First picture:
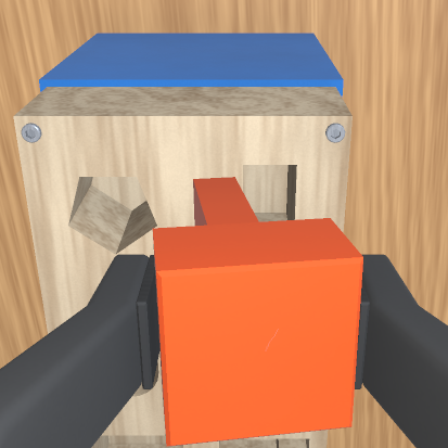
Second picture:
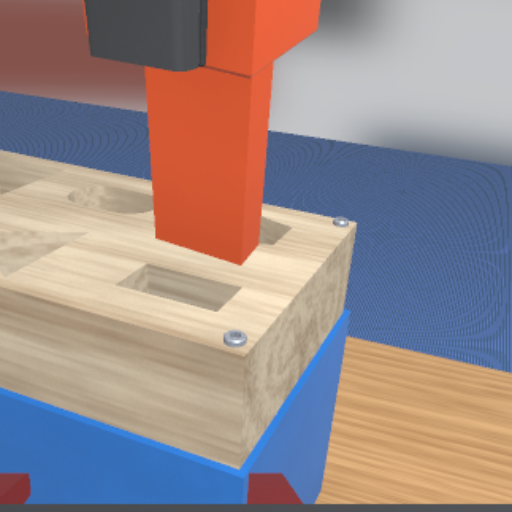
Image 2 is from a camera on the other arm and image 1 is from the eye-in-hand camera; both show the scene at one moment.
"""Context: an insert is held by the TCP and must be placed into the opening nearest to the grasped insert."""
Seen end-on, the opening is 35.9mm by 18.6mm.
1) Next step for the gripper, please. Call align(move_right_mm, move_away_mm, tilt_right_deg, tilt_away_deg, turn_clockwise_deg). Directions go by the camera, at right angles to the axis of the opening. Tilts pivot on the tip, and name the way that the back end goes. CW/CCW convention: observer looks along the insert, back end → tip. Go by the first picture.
align(19.0, 0.3, -9, 5, 0)

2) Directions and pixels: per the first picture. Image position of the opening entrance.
x=269, y=212

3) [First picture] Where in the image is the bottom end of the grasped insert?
x=215, y=221

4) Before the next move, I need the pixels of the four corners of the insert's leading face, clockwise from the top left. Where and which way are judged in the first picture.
x=193, y=179, x=235, y=176, x=235, y=262, x=195, y=265

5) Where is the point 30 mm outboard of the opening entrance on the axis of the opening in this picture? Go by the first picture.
x=272, y=250

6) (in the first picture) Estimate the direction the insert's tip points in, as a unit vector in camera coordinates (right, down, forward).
[-0.15, -0.36, 0.92]

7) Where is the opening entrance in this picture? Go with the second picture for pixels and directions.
x=179, y=286

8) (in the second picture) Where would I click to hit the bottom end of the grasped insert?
x=207, y=241

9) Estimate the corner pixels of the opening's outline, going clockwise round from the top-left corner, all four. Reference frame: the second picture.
x=115, y=284, x=147, y=263, x=242, y=287, x=217, y=312

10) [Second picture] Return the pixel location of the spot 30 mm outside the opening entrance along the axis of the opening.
x=177, y=192

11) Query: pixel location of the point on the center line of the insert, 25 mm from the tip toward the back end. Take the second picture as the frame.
x=208, y=170

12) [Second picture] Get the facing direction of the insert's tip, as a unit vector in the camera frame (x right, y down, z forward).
[-0.08, 0.70, 0.71]

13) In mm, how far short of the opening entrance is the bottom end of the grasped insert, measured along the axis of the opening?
8.2 mm

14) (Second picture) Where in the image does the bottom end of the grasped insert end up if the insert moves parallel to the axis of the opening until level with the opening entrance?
x=207, y=264

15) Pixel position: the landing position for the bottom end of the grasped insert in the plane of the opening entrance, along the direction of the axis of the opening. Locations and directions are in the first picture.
x=215, y=212

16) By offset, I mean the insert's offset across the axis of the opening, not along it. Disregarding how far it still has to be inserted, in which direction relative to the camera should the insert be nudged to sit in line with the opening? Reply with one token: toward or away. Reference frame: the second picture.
toward

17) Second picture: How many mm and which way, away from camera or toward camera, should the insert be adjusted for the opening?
16.7 mm toward the camera.
